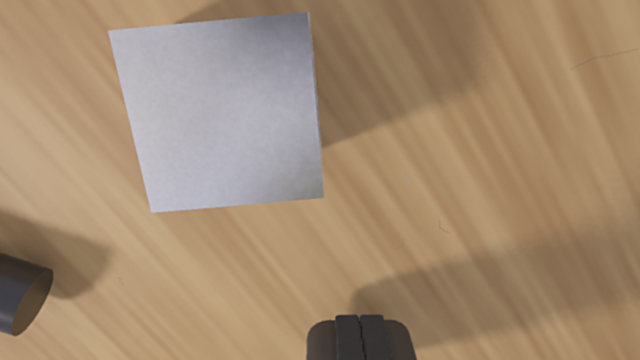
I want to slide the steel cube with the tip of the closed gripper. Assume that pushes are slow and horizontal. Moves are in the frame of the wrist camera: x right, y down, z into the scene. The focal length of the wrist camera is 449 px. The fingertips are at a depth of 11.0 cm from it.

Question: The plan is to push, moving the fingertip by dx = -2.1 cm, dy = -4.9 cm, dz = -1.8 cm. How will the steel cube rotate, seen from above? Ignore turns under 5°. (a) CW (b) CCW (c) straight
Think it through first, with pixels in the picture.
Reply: The push goes from (357, 351) to (262, 145).
In the picture, it goes mostly up.
The center of mass is at (238, 102). Projected to the push's height, it's at (242, 97).
The push's line passes through the center of mass.
Pushing up, through the center of mass, slides it with almost no turn.
Answer: c

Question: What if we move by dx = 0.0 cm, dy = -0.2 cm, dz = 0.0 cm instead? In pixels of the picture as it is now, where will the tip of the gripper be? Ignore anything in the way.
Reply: (357, 344)
